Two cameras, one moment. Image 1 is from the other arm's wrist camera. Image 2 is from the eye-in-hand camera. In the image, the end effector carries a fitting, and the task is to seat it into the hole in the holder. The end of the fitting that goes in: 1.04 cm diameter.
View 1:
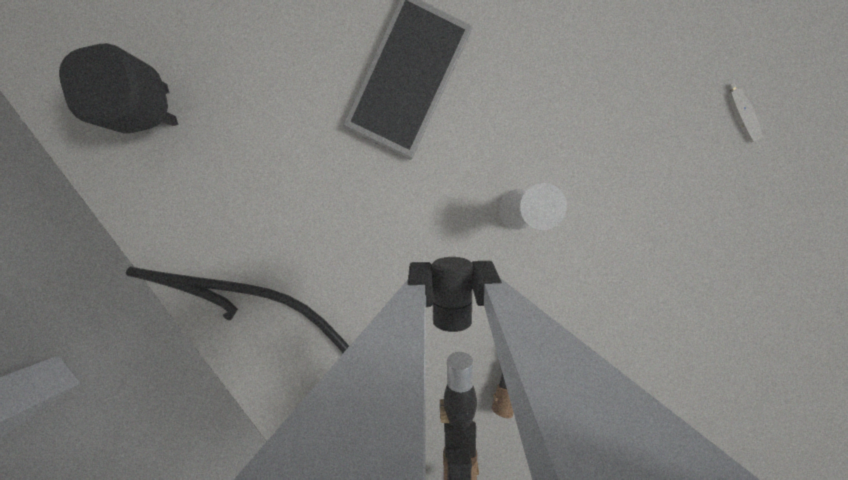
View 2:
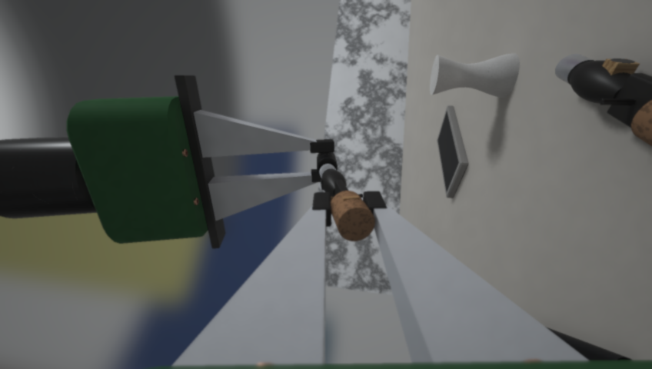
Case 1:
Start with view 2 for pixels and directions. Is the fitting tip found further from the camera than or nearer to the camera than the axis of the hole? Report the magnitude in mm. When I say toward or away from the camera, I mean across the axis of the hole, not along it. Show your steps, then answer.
View 2: tip at (327, 171), hole at (327, 167)
View 1: tip at (460, 360), hole at (452, 322)
Let g be the gap along the axis, d the offset away from view 2's camera, and s the offset to the right in view 2
s ≈ -0.1 mm
In view 2 it looks 2.3 mm out along the axis: 0.31 g + 0.95 d = 2.3
In view 1 it looks 14.2 mm out along the axis: 0.88 g - 0.47 s = 14.2
Solving: g = 16.1 mm, d = -2.8 mm
So: nearer, 2.8 mm
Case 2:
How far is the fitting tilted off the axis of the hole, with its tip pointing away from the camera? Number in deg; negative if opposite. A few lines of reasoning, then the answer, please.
Tip at (327, 171)
50 mm back along its center line: (344, 203)
If it were straight, that would be at (330, 205)
The difference has a component of 0.5 px nearer to the camera
At about 1.91 px/mm, that's 0.5 / 1.91 = 0.3 mm
Its back end leans asin(0.3 / 50) = 0° that way
So: 0
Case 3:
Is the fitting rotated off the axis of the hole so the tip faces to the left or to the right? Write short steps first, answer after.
Tip at (327, 171)
50 mm back along its center line: (344, 203)
If it were straight, that would be at (330, 205)
The difference has a component of 14.3 px to the right
At about 2.13 px/mm, that's 14.3 / 2.13 = 6.7 mm
Its back end leans asin(6.7 / 50) = 8° that way, so its tip points to the left
So: left
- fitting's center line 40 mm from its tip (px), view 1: (460, 433)
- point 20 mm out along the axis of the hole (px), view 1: (452, 368)
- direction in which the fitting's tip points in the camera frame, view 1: [-0.04, -0.92, -0.39]
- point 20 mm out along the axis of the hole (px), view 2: (328, 177)
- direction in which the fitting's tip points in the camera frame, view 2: [-0.16, -0.35, 0.92]
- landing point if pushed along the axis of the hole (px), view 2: (326, 163)
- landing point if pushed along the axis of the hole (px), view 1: (460, 322)
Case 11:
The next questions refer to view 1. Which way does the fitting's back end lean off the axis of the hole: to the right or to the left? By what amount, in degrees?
0°
